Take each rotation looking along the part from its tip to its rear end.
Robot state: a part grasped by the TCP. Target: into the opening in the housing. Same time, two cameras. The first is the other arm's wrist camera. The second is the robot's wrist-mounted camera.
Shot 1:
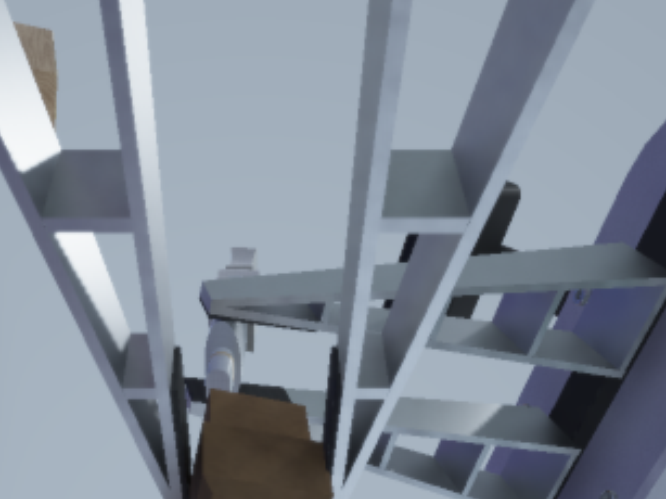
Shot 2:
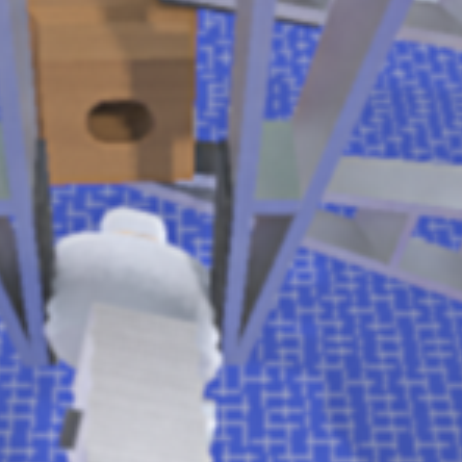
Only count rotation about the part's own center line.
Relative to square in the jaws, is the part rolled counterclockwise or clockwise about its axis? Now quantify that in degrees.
counterclockwise, 13.3°

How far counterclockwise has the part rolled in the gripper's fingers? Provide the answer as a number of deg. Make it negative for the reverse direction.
+13.3

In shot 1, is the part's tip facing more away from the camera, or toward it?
toward
